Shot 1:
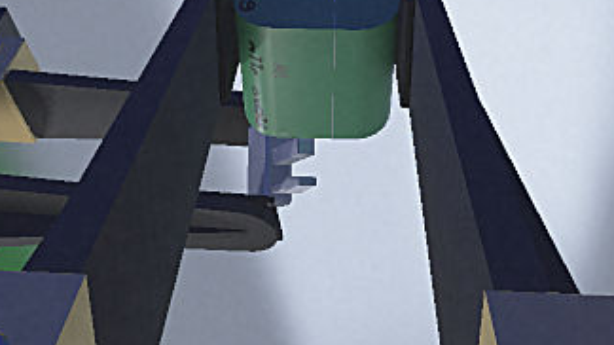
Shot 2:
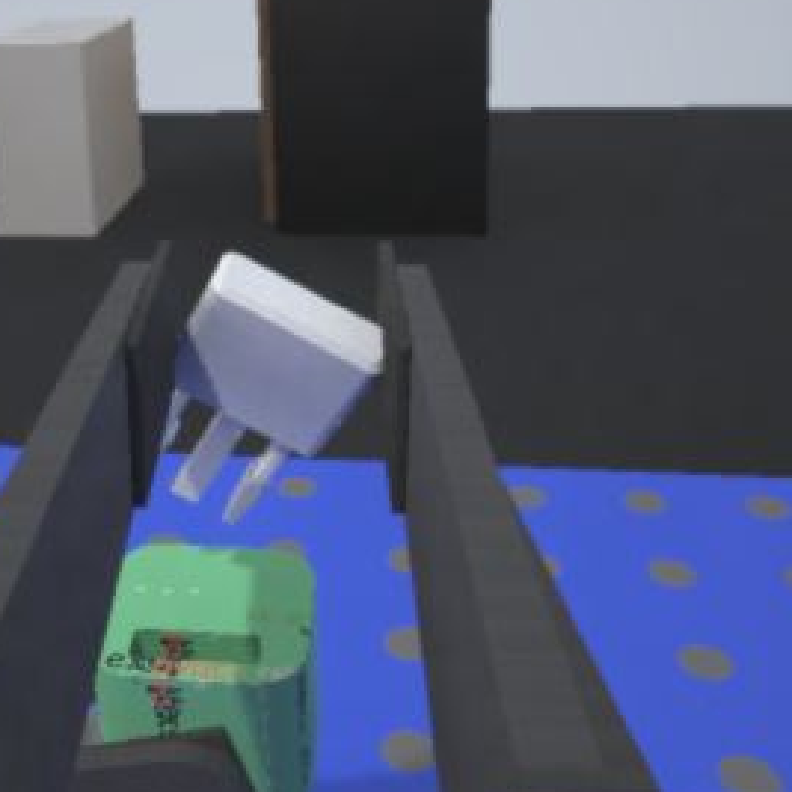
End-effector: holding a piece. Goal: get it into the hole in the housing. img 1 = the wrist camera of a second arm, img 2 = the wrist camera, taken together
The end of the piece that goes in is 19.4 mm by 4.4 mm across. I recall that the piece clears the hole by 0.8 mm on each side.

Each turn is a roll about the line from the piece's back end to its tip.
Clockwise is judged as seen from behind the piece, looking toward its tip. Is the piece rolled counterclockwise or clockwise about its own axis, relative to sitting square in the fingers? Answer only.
clockwise
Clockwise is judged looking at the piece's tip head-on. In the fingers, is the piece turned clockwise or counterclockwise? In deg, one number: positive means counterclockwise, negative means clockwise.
17
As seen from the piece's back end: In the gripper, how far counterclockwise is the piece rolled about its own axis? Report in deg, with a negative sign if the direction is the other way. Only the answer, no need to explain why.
-17
